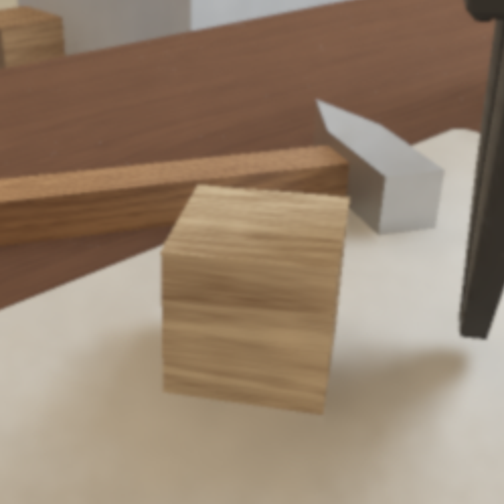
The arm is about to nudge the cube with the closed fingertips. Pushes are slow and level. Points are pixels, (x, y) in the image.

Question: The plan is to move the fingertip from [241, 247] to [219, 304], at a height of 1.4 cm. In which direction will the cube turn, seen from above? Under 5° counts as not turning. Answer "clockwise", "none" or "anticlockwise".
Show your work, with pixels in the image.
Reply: In the image, it goes mostly down.
The center of mass is at [257, 294]. Projected to the push's height, it's at [255, 324].
The push's line passes left of the center of mass.
Pushing down, left of the center of mass, turns it counterclockwise.
Answer: anticlockwise
